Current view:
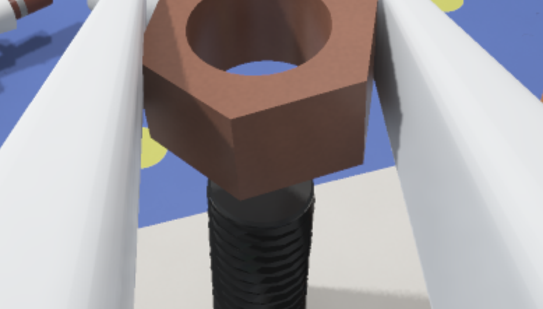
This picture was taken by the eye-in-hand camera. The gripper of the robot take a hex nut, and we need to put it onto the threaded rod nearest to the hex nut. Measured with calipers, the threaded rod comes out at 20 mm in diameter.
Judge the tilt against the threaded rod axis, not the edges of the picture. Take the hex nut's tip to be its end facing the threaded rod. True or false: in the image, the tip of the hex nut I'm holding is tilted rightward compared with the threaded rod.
True

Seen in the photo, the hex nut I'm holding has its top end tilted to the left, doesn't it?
Yes

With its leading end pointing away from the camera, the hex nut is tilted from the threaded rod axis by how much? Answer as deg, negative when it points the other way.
+2.7

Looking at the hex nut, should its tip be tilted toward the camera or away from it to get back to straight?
toward

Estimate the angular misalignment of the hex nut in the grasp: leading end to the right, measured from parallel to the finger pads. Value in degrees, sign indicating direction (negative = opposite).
+7.5

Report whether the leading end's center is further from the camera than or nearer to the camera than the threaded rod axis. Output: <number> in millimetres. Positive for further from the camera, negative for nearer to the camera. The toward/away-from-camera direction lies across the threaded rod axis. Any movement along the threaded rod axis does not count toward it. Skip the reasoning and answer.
-6
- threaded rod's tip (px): (260, 182)
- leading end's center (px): (264, 106)
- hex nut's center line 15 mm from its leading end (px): (258, 34)
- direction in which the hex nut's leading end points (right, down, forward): [0.13, 0.75, 0.64]
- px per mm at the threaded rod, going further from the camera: 4.3
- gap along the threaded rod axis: 24 mm
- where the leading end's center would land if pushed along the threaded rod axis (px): (262, 207)
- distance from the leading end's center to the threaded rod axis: 6 mm
